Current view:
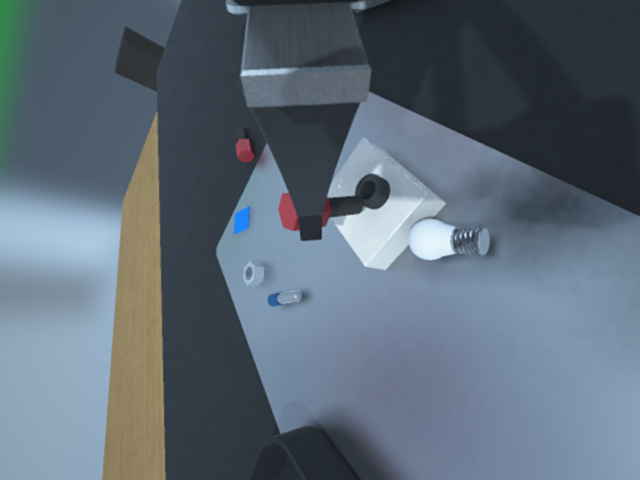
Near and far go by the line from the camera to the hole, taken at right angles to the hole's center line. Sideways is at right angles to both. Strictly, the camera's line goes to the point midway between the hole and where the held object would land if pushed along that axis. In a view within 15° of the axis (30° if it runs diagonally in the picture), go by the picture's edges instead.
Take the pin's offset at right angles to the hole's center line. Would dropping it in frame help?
No

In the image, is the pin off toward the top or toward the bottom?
Bottom

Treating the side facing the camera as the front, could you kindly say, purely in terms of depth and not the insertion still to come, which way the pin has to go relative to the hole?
Toward the front

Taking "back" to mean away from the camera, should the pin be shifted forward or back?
forward

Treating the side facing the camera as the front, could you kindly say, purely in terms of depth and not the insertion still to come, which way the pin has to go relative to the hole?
Toward the front

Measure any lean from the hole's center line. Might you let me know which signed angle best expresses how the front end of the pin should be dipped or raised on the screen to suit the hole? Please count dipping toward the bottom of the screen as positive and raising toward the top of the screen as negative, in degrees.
+20°

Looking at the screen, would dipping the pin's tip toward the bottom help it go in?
Yes

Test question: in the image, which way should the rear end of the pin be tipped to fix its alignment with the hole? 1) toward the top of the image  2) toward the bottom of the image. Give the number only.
1
